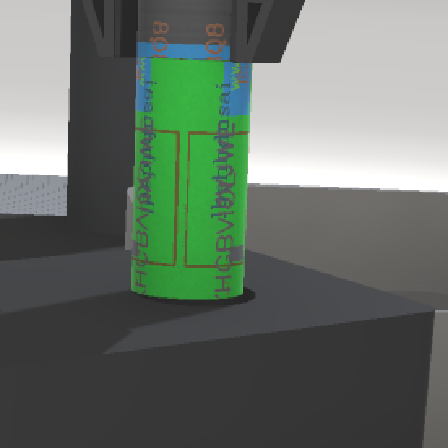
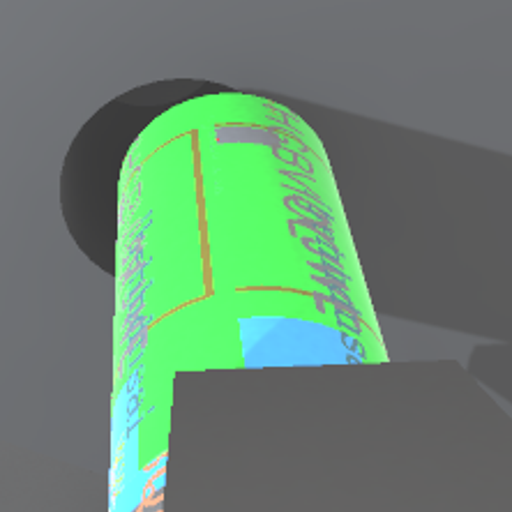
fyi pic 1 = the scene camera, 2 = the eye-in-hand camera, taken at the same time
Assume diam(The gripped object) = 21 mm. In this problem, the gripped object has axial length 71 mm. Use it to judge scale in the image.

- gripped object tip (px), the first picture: (187, 292)
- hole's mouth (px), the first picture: (193, 291)
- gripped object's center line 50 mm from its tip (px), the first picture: (195, 17)
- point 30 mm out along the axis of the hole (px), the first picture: (201, 133)
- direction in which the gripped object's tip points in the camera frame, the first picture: [-0.04, 0.97, 0.23]
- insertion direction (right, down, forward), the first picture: [-0.06, 0.95, 0.30]
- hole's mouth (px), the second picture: (179, 192)
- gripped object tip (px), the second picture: (224, 190)
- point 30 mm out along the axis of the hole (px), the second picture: (215, 387)
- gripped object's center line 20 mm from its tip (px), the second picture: (240, 316)
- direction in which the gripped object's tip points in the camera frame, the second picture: [-0.03, -0.65, 0.76]
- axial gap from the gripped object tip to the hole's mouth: 0.8 mm
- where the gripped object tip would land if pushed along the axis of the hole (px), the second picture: (223, 186)
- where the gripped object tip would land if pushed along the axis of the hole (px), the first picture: (187, 296)
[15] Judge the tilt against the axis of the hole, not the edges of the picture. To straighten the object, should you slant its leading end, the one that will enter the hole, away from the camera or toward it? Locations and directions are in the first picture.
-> away
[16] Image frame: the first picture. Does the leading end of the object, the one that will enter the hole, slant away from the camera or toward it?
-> toward
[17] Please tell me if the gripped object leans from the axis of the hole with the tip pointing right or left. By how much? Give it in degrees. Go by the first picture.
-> right, 1.0°
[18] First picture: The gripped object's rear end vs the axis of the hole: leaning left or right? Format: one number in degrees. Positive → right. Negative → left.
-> -1.0
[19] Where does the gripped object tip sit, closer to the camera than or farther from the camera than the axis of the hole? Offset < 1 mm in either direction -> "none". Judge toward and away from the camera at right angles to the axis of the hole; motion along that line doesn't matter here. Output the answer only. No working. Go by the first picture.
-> closer
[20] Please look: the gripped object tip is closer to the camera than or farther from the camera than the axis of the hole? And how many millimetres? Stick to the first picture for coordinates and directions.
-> closer, 4.3 mm
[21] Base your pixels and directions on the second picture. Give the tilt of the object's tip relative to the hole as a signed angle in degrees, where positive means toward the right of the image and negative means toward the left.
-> +3.8°
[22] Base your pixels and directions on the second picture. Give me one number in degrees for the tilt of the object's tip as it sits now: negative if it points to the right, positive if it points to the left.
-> -3.8°
